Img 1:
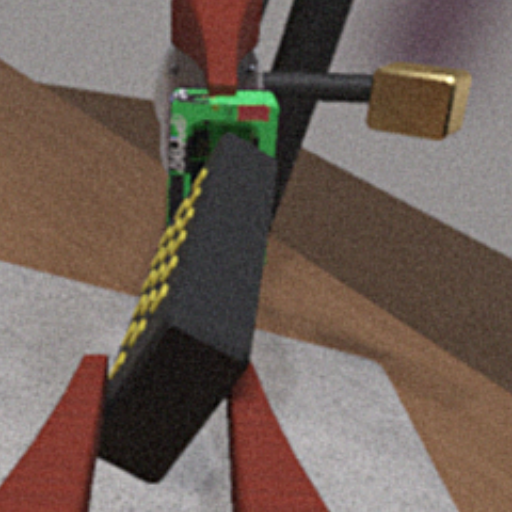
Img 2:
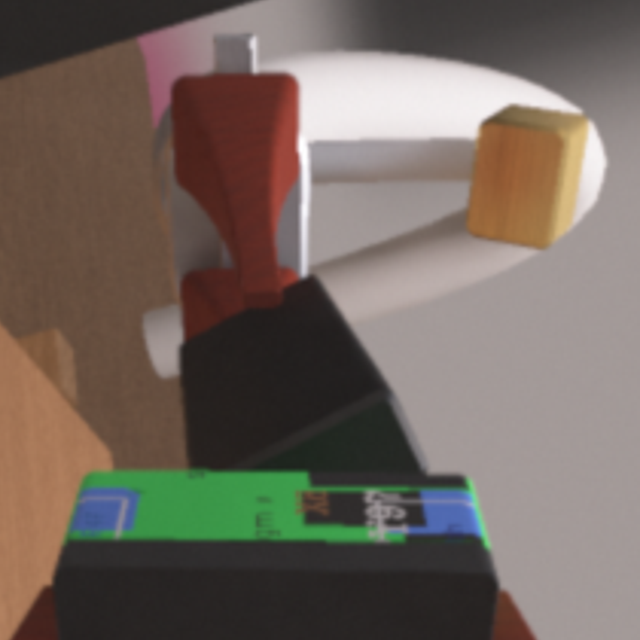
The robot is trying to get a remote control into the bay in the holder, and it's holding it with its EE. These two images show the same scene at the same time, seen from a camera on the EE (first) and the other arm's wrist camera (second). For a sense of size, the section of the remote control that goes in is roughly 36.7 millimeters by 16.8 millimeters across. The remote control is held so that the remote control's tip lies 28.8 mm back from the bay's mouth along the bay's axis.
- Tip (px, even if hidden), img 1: (218, 200)
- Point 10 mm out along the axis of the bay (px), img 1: (220, 199)
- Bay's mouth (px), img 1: (219, 189)
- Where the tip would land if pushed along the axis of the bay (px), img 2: (314, 583)
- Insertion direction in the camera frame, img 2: [-0.03, 0.56, -0.82]
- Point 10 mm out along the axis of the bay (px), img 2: (275, 536)
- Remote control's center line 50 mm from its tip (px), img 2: (279, 395)
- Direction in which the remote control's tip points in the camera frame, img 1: [0.18, -0.55, 0.81]
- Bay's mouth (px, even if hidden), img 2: (274, 573)
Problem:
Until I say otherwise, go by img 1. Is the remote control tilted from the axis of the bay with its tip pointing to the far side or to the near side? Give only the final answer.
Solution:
Near side
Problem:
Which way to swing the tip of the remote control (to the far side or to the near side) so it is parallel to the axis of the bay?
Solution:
Far side
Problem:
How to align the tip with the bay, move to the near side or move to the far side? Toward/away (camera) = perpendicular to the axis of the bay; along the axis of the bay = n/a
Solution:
Far side
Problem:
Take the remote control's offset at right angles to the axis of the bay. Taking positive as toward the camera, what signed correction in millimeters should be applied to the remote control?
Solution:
-5.7 mm
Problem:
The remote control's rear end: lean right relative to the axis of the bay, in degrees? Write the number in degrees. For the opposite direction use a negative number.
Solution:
-8.5
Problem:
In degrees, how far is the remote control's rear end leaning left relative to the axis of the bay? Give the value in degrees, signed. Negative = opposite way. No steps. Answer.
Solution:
+8.5
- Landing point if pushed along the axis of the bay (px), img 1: (215, 171)
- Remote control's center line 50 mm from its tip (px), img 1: (194, 288)
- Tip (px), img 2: (310, 484)
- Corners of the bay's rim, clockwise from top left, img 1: (192, 125), (255, 127), (245, 249), (187, 247)
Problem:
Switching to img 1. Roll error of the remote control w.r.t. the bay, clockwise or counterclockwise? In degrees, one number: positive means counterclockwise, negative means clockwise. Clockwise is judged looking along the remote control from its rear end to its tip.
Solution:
-27.0
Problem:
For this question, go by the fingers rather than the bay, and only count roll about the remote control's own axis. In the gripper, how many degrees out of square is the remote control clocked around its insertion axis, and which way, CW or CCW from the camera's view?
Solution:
25.8° CW
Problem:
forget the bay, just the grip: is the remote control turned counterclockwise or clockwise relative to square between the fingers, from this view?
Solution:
clockwise
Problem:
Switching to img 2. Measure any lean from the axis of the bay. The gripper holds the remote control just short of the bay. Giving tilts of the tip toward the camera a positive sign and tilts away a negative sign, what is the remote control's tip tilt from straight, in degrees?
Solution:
+7.5°
